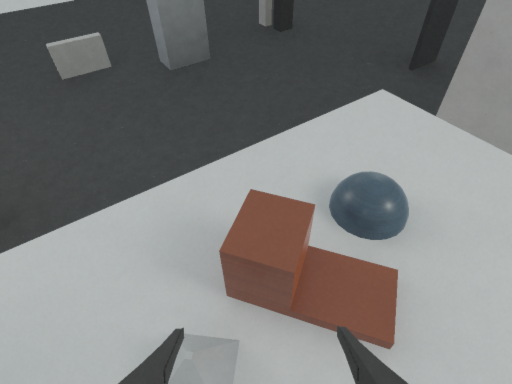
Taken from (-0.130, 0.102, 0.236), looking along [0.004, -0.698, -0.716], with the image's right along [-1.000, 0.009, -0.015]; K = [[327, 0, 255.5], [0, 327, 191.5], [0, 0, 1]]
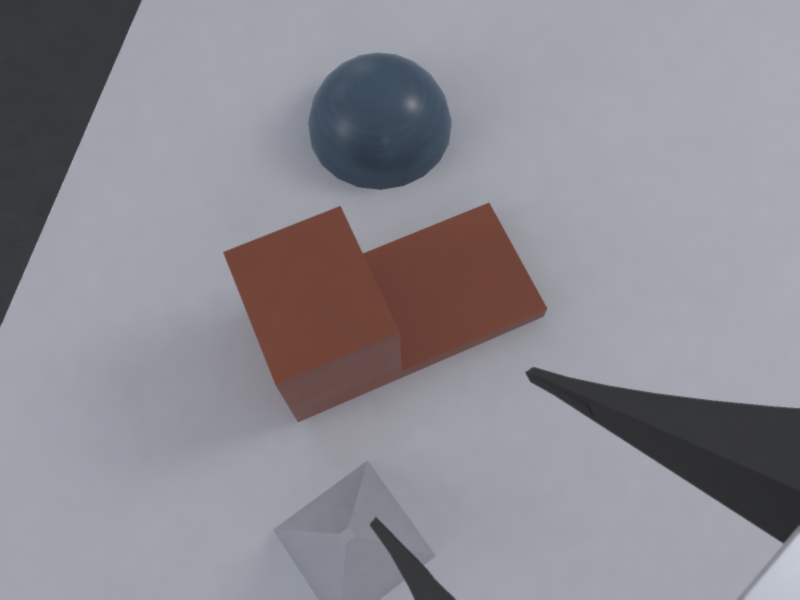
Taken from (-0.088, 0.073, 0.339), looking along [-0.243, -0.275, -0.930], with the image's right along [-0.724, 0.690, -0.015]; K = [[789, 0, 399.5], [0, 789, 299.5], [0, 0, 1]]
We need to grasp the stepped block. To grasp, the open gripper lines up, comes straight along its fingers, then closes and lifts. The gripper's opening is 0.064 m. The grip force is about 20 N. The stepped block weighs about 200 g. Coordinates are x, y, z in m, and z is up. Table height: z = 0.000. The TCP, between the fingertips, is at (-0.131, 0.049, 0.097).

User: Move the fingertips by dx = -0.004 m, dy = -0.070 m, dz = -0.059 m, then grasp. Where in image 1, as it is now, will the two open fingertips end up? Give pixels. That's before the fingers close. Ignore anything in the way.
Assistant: (219, 263) and (310, 262)

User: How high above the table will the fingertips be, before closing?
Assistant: 0.037 m

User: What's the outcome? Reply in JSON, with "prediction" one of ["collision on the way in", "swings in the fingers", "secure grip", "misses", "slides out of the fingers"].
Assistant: {"prediction": "secure grip"}
